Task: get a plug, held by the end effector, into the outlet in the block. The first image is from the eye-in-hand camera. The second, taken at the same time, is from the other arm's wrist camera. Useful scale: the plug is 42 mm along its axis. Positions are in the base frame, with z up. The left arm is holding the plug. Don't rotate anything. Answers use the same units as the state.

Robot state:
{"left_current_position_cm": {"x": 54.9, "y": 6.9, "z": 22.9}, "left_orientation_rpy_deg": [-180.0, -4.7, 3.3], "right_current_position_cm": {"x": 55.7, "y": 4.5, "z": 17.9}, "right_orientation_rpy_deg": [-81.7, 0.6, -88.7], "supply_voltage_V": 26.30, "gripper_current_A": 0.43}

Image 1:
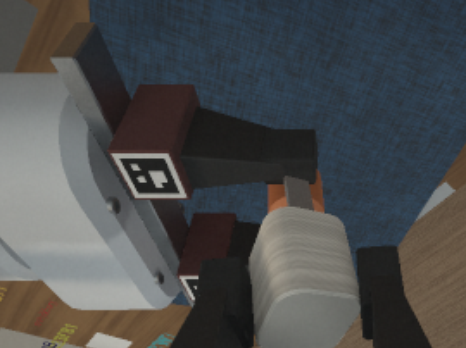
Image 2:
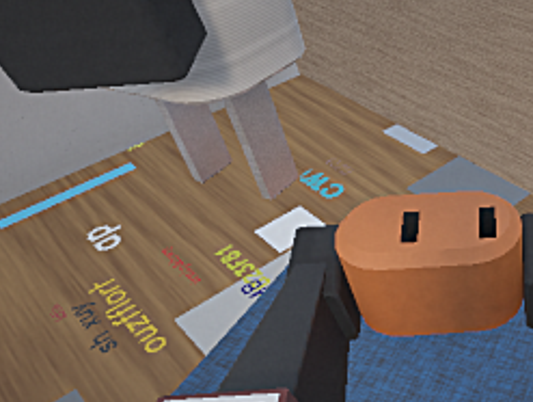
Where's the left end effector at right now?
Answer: {"x": 54.9, "y": 6.9, "z": 22.9}
